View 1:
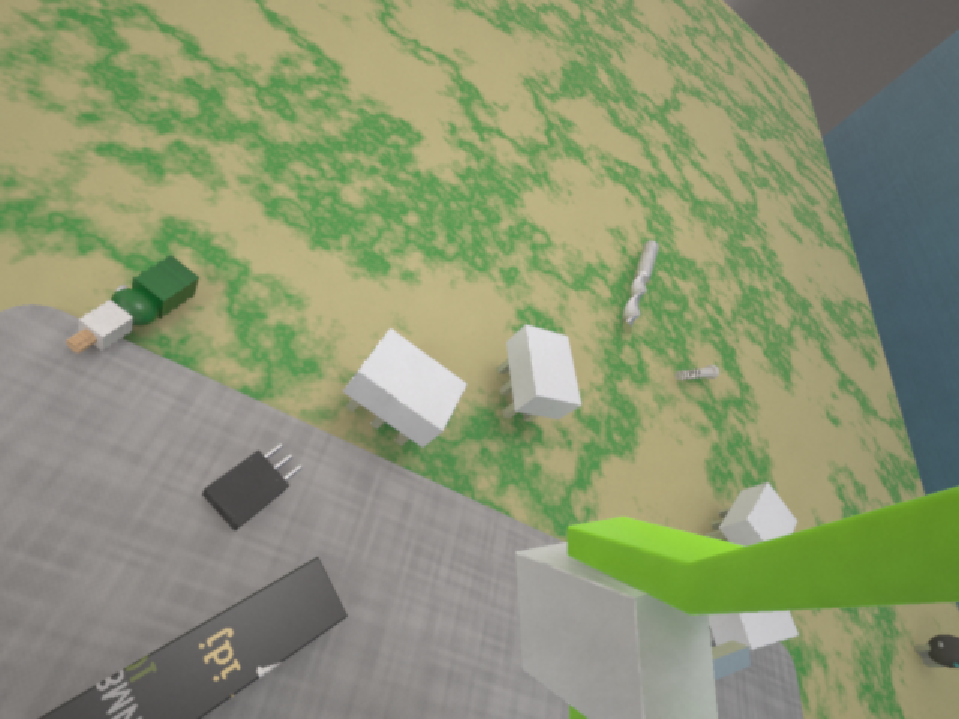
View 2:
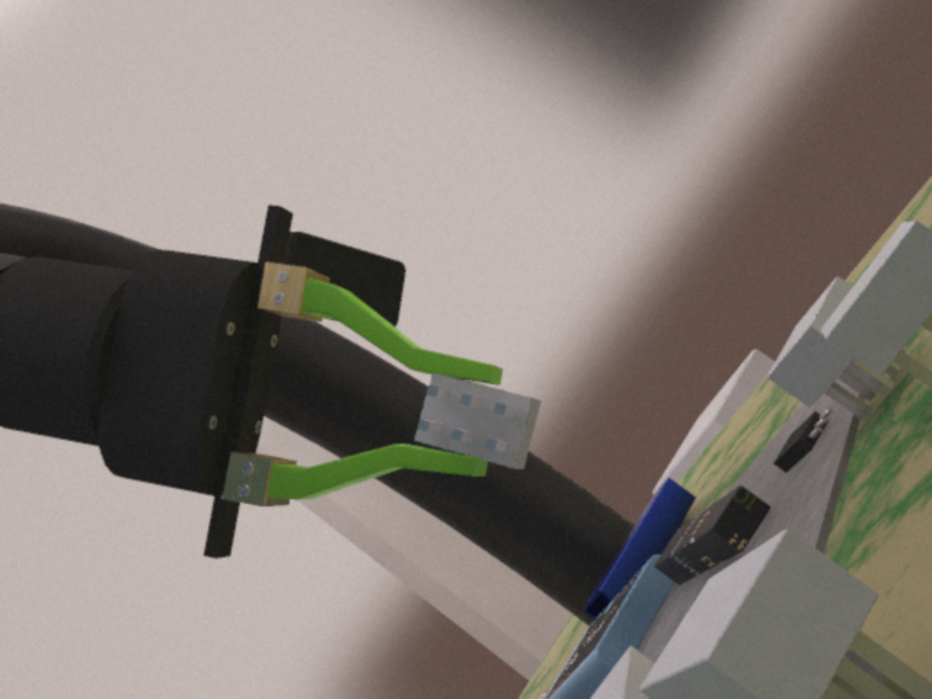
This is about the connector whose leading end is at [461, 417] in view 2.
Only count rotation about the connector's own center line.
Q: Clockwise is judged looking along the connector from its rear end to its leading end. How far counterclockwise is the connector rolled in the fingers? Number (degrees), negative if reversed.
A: 5

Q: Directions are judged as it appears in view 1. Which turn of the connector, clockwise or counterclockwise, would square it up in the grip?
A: clockwise

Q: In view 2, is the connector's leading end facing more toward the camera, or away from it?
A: toward
